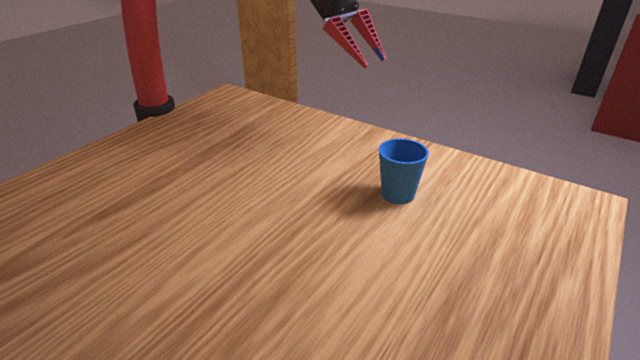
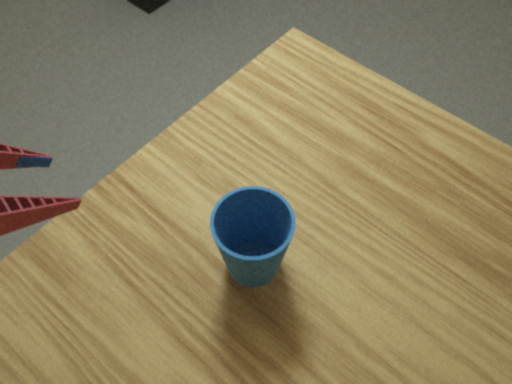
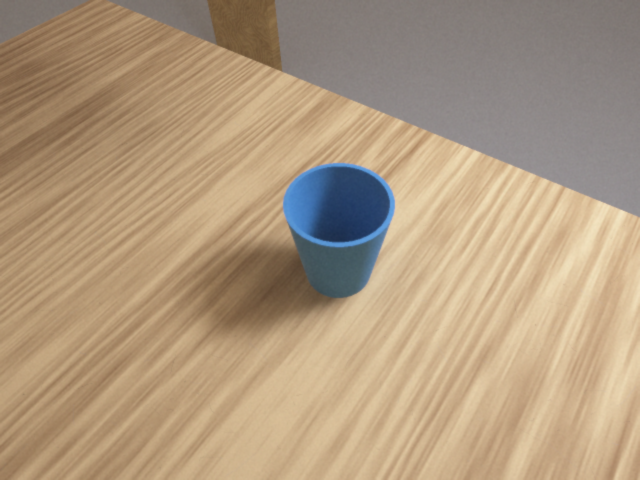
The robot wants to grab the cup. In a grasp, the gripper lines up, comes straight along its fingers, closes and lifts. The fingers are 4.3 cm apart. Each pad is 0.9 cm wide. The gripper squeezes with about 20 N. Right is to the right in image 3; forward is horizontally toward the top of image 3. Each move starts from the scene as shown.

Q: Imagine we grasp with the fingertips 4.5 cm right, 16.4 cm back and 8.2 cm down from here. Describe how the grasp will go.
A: The fingers miss it, and close on air.

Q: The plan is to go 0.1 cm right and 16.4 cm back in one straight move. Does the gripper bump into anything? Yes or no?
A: No

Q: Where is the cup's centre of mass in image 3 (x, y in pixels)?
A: (338, 241)
